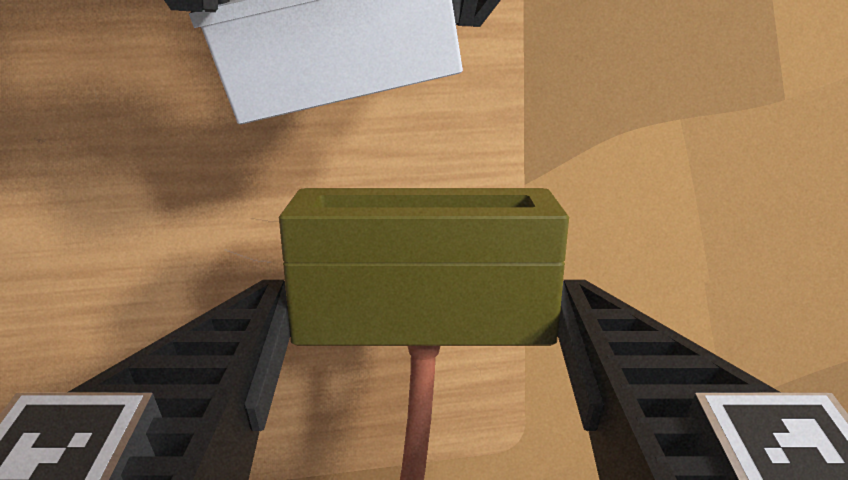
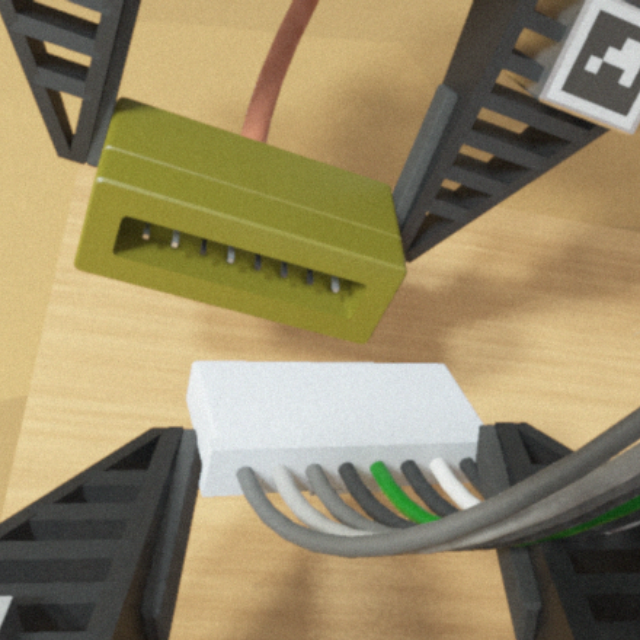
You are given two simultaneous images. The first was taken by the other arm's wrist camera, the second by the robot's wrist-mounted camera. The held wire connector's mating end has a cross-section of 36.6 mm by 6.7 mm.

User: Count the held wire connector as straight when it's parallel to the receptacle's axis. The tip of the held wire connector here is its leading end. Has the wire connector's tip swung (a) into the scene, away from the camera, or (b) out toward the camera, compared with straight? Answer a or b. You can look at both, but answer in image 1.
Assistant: a
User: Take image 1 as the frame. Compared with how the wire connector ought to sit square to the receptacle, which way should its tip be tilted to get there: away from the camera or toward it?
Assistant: Toward it
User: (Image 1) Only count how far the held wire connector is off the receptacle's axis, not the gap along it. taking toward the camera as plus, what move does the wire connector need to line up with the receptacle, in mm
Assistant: +2 mm
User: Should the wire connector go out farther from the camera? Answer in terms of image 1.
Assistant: No
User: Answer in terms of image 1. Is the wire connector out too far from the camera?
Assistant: Yes
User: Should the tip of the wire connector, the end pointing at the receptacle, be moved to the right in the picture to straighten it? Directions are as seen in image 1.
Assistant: No
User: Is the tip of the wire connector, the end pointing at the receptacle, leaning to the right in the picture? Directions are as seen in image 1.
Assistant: Yes
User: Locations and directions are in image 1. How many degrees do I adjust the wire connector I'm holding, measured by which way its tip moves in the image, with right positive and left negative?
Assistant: -12°
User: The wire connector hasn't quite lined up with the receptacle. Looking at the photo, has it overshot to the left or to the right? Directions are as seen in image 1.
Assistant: It has overshot to the left.
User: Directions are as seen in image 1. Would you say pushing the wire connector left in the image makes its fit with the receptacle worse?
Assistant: Yes
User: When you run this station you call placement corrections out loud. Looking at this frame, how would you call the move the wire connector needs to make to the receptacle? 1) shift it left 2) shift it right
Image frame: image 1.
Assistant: 2
